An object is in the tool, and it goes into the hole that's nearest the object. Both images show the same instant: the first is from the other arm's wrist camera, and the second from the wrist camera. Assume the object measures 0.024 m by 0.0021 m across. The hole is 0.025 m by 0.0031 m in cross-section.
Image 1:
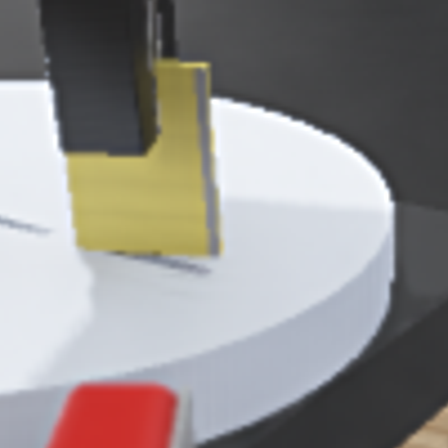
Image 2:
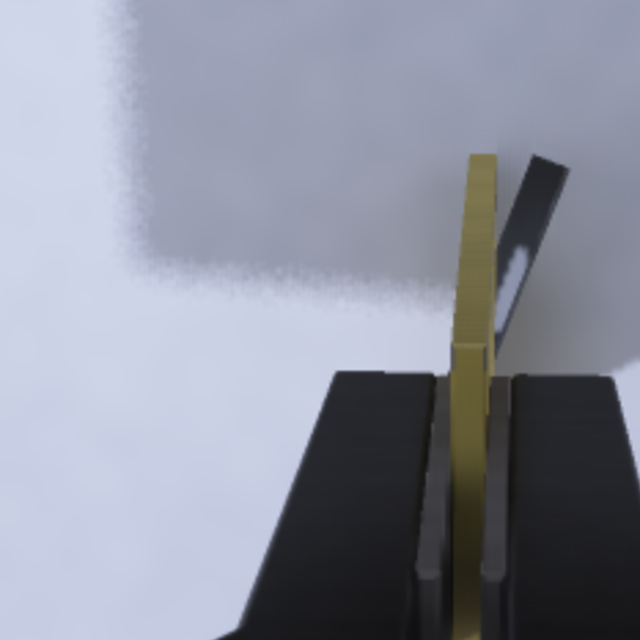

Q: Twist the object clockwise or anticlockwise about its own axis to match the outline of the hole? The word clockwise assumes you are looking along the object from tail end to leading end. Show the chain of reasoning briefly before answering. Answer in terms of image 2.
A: Across its leading end, its midline runs from [468, 297] to [495, 297]
Matched to the hole, that would run from [469, 293] to [494, 301]
So it's rolled about 19° anticlockwise
Answer: Clockwise
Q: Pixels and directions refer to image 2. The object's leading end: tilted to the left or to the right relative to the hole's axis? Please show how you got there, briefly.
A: Leading end at [481, 297]
30 mm back along its center line: [469, 504]
If it were straight, that would be at [413, 490]
The difference has a component of 57.3 px to the right
At about 16.25 px/mm, that's 57.3 / 16.25 = 3.5 mm
Its tail end leans asin(3.5 / 30) = 7° that way, so its leading end points to the left
Answer: Left
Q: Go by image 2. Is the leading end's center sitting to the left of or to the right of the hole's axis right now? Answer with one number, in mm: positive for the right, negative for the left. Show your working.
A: Leading end at [481, 297], hole at [497, 301]
Gap along the axis ≈ 0.6 mm
Pushed straight in, it lands at [482, 294]
Its miss has a component of 15.5 px to the left
Scale that way ≈ 12.73 px/mm
Offset = 15.5 / 12.73 = 1.2 mm
Answer: -1.2
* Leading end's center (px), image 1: [148, 251]
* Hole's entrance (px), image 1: [144, 257]
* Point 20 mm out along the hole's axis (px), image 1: [139, 135]
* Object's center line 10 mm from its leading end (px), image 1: [142, 194]
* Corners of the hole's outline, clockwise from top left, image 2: [532, 154], [570, 168], [463, 437], [428, 424]
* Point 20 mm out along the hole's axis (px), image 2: [457, 419]
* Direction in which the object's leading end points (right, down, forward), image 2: [0.02, -0.39, 0.92]
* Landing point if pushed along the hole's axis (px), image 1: [149, 254]
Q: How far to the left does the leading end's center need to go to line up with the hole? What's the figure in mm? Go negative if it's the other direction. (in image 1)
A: +0.8
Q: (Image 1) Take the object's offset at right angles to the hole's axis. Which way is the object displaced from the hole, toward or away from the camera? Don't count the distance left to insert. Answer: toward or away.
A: away
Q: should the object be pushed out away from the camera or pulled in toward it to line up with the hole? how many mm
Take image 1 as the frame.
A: pulled in toward the camera, 0.9 mm
